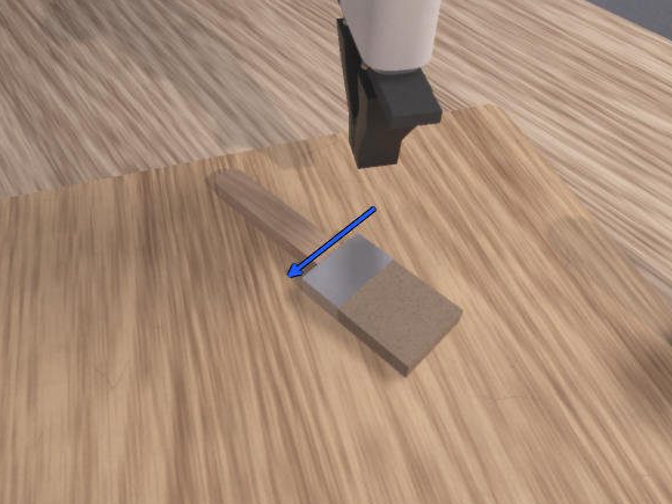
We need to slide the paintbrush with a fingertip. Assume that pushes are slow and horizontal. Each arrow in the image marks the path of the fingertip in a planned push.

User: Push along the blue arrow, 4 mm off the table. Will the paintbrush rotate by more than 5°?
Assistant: Yes
